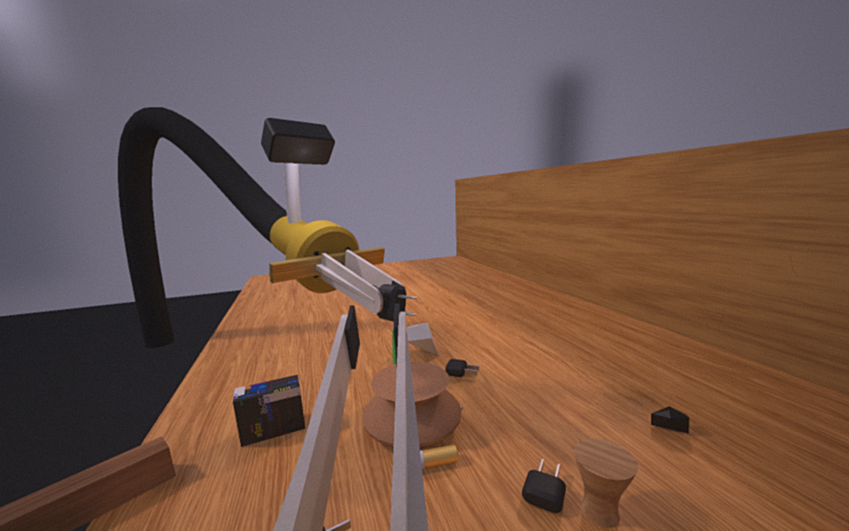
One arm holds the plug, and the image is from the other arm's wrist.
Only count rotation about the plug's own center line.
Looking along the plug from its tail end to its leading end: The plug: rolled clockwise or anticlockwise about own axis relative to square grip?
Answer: anticlockwise
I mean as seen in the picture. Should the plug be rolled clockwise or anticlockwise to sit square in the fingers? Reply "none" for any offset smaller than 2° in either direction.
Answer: anticlockwise
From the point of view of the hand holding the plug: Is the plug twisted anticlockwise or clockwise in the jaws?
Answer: anticlockwise
